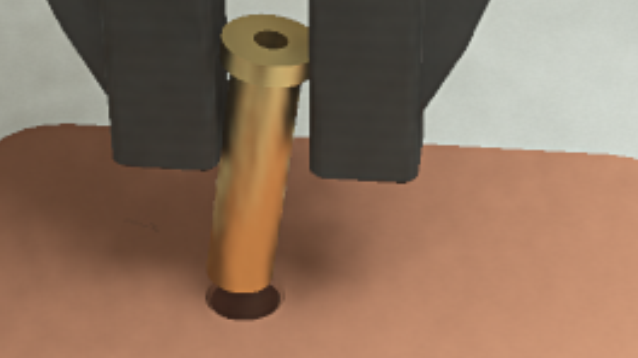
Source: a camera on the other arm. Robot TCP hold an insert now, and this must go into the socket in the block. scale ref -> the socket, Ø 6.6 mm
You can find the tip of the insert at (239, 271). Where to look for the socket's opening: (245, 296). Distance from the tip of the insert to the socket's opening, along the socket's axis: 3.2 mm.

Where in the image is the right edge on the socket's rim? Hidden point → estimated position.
(280, 294)

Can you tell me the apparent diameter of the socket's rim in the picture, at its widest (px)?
70

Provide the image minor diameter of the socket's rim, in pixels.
43

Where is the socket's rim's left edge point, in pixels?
(210, 297)

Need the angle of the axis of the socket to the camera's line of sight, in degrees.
53

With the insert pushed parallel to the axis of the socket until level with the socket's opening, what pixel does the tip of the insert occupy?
(240, 299)

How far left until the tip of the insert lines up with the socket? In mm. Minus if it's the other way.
-0.5

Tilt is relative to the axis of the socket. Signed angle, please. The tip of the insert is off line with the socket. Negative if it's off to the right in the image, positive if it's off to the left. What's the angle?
8°

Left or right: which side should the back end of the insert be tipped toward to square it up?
Left

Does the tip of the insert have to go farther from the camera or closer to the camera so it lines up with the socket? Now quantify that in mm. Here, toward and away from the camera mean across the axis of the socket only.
0.4 mm farther

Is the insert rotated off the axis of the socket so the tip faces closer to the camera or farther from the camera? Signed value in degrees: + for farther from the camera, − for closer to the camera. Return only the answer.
+2
